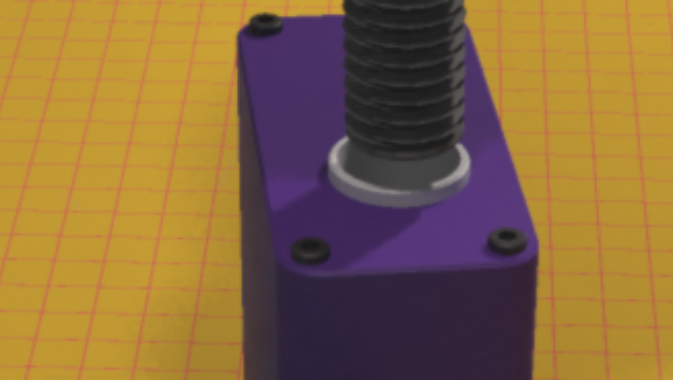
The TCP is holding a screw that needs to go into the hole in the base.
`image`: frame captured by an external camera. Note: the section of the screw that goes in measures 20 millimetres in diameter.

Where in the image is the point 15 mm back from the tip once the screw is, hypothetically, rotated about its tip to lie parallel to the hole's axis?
(406, 48)
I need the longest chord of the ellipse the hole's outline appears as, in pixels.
124 px
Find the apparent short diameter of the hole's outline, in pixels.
59 px
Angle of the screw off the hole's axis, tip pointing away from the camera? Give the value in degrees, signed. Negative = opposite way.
2
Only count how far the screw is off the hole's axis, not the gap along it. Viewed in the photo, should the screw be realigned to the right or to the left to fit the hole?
Left
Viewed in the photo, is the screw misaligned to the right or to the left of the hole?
Right
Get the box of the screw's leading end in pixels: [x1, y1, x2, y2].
[349, 105, 460, 161]
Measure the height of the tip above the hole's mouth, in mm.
6 mm
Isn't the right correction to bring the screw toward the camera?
No
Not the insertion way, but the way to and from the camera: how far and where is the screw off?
4 mm too close to the camera
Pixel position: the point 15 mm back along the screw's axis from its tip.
(404, 50)
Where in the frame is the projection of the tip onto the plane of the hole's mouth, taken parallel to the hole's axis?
(404, 167)
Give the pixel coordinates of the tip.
(404, 132)
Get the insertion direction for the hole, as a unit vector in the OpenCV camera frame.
[-0.02, 0.80, 0.59]
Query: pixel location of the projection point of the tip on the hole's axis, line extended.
(399, 122)
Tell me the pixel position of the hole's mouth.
(398, 157)
